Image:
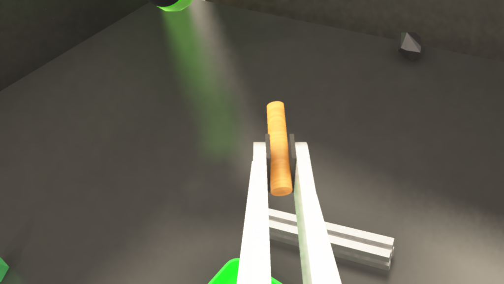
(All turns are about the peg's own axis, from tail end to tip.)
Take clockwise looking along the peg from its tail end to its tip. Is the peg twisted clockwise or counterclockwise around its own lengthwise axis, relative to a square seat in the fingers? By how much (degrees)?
11° counterclockwise
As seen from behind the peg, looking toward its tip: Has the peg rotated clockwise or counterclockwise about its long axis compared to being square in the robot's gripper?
Counterclockwise
